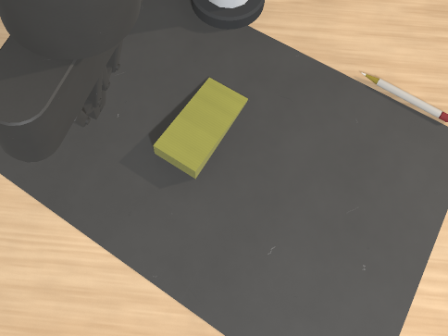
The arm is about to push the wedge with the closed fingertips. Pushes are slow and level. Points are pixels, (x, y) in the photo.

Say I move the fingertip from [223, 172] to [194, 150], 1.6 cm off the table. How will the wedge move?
It slides, and turns clockwise by about 20° (seen from above).
